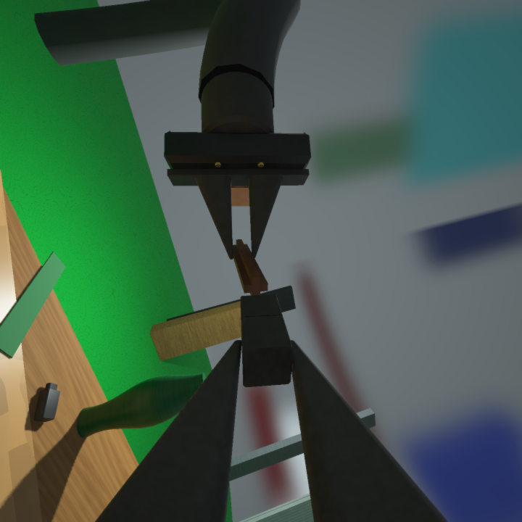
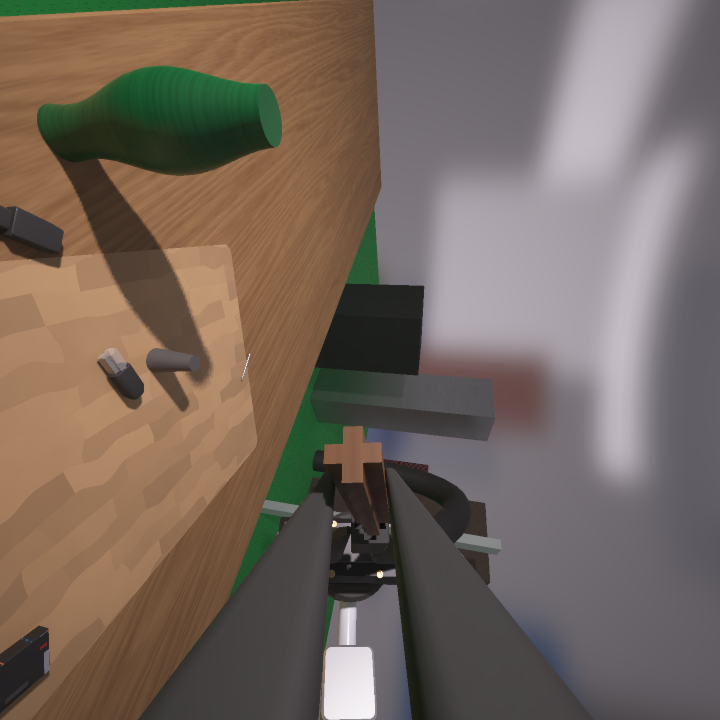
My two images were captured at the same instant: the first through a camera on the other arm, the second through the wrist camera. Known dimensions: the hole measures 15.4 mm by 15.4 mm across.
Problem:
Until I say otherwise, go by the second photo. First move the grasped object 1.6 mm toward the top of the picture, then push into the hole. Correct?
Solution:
No. Swing the grasped object's back end 7 degrees to the right, pivoting on its tip. Then make that move, and slide it straight in.
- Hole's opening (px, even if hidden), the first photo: [258, 310]
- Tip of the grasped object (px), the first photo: [256, 288]
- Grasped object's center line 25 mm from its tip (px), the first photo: [249, 271]
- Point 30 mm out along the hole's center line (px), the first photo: [254, 284]
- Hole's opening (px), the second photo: [370, 522]
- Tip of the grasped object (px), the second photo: [373, 516]
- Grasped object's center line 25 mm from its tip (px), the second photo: [368, 503]
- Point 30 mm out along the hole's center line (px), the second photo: [373, 508]
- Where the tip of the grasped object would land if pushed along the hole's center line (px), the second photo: [371, 526]
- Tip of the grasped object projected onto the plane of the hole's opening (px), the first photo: [259, 307]
